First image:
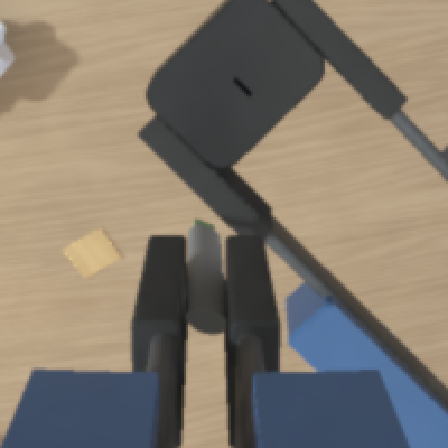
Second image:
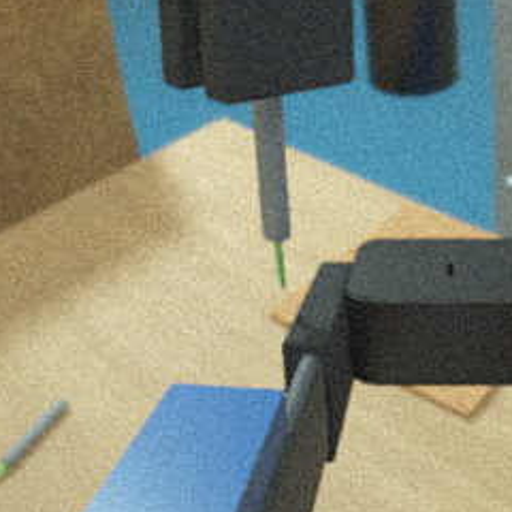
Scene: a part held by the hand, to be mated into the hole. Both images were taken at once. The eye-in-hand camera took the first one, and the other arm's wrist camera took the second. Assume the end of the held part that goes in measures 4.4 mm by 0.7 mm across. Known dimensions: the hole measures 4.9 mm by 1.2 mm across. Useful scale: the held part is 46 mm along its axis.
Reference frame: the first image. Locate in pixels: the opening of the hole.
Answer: (242, 87)
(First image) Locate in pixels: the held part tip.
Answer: (204, 223)
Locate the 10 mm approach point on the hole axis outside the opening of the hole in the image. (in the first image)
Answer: (244, 95)
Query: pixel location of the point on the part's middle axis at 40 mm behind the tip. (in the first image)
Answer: (206, 304)
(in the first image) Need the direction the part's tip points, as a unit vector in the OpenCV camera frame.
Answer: [-0.01, -0.19, 0.98]
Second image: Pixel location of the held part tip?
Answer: (281, 282)
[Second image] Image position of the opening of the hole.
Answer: (450, 269)
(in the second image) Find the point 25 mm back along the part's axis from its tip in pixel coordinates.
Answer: (268, 119)
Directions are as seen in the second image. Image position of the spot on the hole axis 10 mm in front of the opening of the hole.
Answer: (450, 213)
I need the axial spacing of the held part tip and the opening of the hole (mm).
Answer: 4 mm
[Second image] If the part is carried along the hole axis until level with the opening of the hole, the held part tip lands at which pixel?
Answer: (283, 307)
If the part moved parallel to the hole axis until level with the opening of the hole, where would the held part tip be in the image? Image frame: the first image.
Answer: (204, 217)
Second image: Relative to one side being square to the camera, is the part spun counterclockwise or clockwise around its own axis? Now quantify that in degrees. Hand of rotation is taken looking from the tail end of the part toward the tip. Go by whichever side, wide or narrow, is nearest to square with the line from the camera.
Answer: Unclear from this view: somewhere between 14 deg clockwise and 20 deg counterclockwise. A closer look or another angle would help.
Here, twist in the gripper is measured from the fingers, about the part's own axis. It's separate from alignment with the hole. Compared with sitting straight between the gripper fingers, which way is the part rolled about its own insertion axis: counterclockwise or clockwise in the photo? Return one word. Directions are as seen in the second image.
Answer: clockwise
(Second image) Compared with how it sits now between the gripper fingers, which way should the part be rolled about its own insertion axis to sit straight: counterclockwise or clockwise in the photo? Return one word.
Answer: counterclockwise
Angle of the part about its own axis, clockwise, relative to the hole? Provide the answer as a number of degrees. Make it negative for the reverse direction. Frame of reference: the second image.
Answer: -21
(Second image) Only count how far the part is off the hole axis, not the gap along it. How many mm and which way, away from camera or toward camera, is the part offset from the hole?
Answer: 11 mm toward the camera.
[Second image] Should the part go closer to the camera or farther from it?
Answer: Farther
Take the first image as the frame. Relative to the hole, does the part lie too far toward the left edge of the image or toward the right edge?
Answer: It lies too far toward the left edge.
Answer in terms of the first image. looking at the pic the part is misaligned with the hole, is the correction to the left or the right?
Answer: to the right
